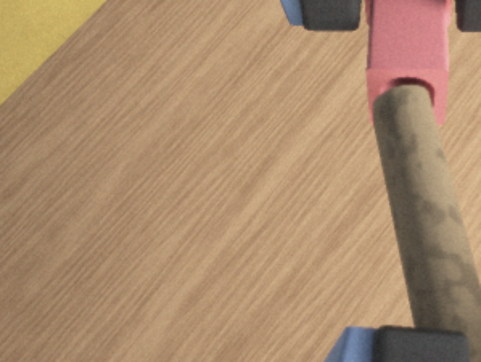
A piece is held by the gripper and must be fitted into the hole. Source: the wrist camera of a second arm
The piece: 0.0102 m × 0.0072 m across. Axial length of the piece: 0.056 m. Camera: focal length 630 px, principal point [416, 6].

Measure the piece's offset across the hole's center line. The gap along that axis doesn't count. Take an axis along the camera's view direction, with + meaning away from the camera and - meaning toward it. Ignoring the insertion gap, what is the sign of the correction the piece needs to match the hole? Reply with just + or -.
+

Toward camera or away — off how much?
5 mm toward the camera.

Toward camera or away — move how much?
5 mm away from the camera.

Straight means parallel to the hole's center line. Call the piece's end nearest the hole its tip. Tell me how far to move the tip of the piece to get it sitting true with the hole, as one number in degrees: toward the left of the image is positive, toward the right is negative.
-13°

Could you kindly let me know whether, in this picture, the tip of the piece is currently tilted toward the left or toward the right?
The tip is tilted toward the left.

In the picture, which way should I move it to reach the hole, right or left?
right

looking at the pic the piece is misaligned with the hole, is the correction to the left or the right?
to the right

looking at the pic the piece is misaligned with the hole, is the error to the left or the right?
to the left

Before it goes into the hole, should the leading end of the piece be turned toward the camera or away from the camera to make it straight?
away

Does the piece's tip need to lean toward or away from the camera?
It needs to lean away from the camera.

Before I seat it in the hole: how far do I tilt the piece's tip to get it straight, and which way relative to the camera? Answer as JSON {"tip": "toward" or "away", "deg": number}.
{"tip": "away", "deg": 3}
